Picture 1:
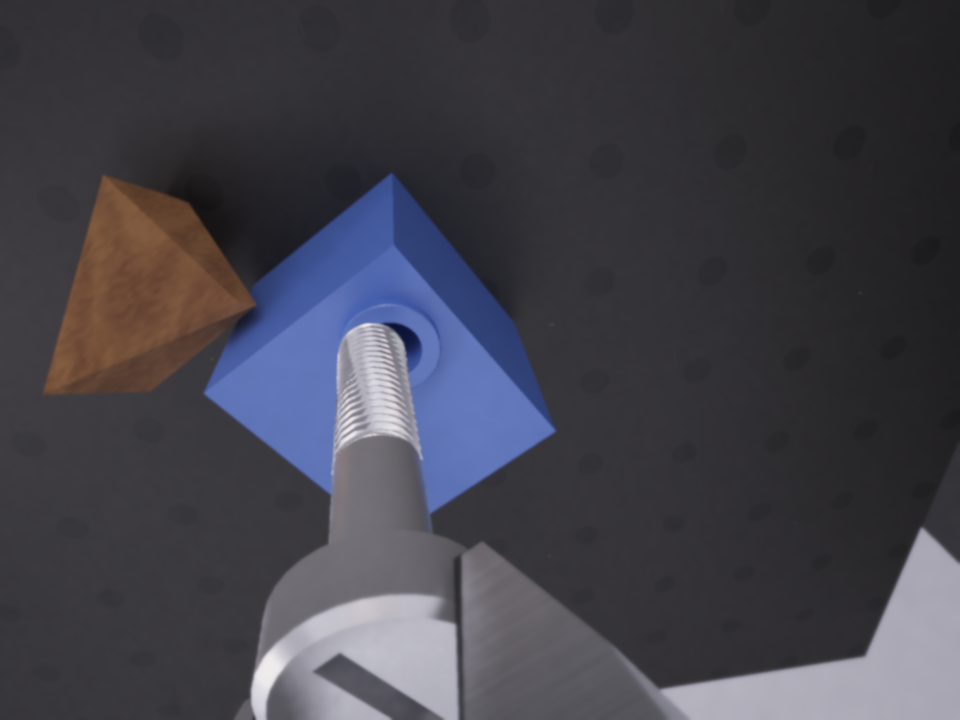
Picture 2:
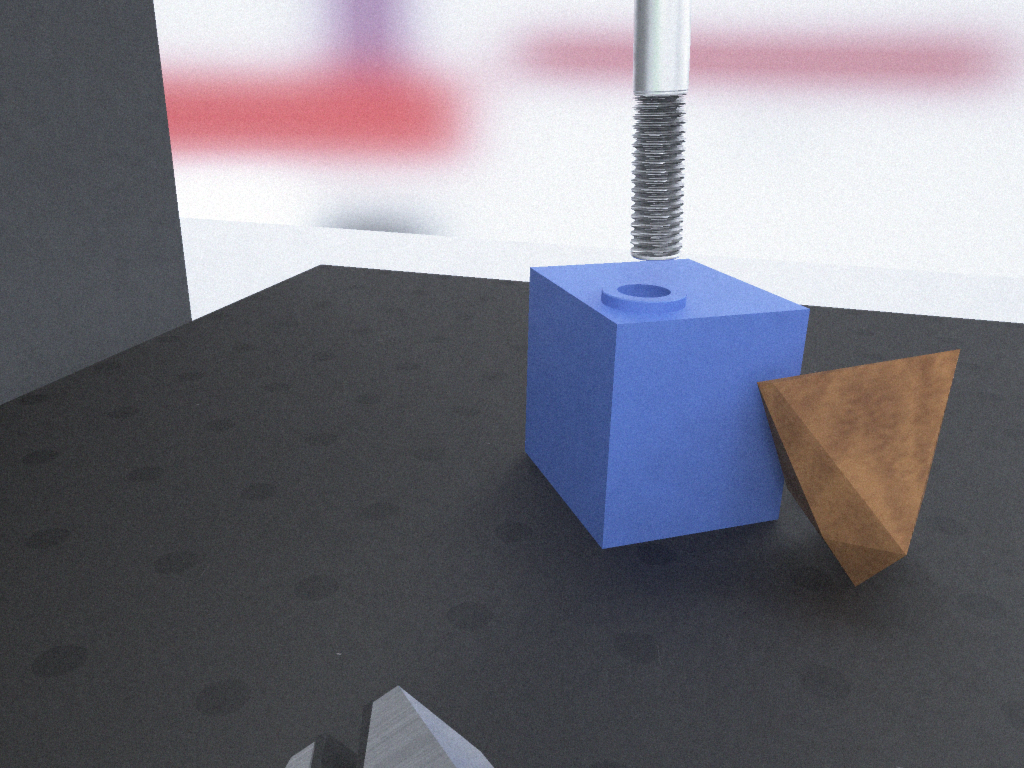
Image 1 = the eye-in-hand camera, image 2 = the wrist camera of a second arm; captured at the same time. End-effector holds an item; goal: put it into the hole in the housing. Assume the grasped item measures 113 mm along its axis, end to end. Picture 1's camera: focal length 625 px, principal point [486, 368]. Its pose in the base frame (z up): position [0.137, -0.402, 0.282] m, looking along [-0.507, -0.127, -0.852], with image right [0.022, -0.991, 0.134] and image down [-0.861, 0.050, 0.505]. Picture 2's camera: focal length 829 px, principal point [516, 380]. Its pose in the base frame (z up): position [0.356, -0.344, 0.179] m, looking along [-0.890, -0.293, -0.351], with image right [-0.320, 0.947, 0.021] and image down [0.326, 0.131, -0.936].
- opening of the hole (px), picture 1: [390, 350]
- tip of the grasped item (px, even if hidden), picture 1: [372, 351]
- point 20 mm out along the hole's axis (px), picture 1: [390, 382]
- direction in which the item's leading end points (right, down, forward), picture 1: [-0.18, -0.47, 0.87]
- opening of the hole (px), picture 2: [643, 290]
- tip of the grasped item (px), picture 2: [655, 255]
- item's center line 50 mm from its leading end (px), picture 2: [659, 117]
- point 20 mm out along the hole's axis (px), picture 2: [647, 240]
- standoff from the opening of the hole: 16 mm
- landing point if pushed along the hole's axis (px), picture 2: [652, 297]
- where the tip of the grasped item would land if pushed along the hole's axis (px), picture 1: [373, 327]
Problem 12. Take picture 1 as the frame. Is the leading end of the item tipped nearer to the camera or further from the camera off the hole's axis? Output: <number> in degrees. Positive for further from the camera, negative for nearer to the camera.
2.6
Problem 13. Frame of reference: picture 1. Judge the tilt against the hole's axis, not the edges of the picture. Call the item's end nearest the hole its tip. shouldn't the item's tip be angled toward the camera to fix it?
yes
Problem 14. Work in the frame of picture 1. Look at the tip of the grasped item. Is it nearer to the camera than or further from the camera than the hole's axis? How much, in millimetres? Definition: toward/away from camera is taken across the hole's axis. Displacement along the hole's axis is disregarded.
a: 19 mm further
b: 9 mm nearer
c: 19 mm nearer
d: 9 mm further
b
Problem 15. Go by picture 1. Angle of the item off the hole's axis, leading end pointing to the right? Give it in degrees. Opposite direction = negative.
-2.5
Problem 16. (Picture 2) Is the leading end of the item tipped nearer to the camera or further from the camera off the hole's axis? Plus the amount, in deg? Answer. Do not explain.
further, 2.0 degrees
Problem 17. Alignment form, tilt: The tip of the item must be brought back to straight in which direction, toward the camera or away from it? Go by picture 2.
The tip must be brought back 2.0° toward the camera.
